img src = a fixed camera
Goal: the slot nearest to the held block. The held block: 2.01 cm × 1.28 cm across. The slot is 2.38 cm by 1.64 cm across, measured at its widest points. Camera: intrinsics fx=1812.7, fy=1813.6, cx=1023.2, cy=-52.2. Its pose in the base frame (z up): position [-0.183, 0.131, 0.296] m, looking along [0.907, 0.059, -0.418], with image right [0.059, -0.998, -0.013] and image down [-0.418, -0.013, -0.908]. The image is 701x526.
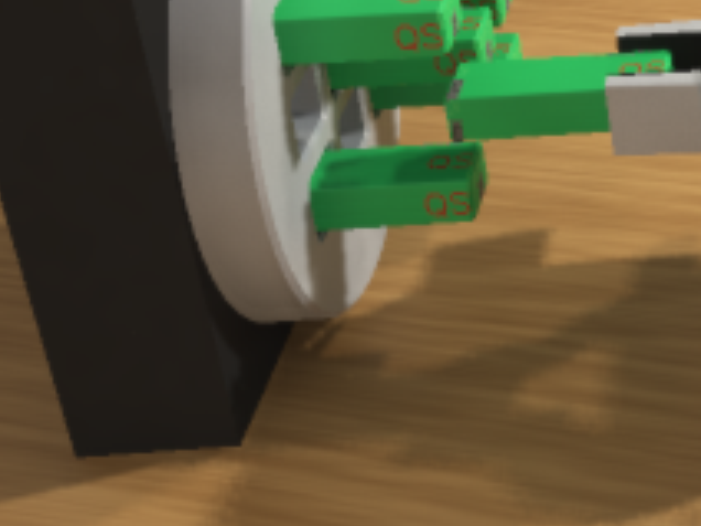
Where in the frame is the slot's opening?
(309, 109)

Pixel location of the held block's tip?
(453, 101)

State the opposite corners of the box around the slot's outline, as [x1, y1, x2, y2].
[291, 58, 327, 161]

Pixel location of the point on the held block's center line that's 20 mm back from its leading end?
(533, 97)

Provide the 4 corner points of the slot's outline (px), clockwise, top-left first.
(316, 58), (327, 114), (303, 161), (291, 104)

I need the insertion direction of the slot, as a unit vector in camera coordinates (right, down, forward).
[-1.00, 0.05, -0.08]

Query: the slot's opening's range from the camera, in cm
49.4 cm

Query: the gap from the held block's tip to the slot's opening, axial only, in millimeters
35.1

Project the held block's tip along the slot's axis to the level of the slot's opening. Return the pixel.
(312, 110)

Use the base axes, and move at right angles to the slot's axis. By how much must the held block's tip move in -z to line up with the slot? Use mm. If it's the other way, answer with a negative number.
-1.1

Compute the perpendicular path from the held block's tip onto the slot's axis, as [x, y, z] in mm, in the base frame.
[-1.4, -0.2, 1.1]

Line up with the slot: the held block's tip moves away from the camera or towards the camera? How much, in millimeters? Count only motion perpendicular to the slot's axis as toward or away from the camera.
Unclear from this view: somewhere between 8.0 mm towards and 3.0 mm away. I'd look again from closer, or from another side.

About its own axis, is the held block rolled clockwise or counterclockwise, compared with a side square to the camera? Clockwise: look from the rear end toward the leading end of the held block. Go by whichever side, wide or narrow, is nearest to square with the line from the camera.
counterclockwise

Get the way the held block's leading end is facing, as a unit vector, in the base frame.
[-0.16, 0.99, 0.00]

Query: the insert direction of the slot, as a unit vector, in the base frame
[-0.16, 0.99, 0.00]

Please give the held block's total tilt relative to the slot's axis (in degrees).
0
